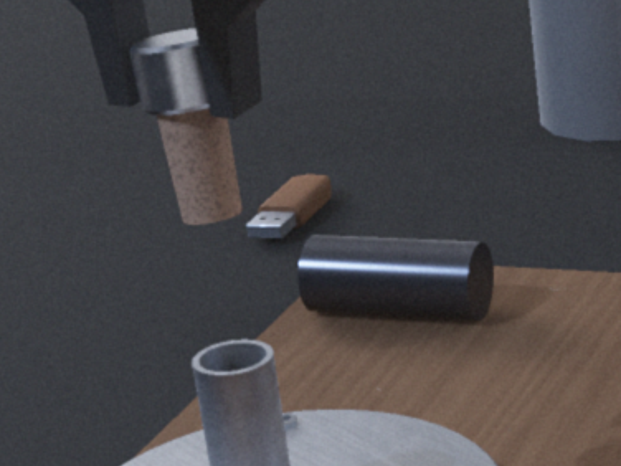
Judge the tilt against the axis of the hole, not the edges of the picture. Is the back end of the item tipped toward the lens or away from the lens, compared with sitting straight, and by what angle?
Away from the lens, 7°
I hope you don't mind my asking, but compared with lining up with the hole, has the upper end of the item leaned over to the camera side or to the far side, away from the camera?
Far side
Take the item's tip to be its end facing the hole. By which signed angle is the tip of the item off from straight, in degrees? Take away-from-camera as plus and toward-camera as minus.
-7°
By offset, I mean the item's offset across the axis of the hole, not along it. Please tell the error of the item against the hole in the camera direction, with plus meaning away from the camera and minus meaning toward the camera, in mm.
+3.9 mm
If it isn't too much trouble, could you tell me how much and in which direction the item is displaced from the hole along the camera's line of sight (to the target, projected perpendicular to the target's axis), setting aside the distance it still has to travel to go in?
3.9 mm away from the camera
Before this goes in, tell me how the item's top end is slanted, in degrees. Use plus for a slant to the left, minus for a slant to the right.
+3°
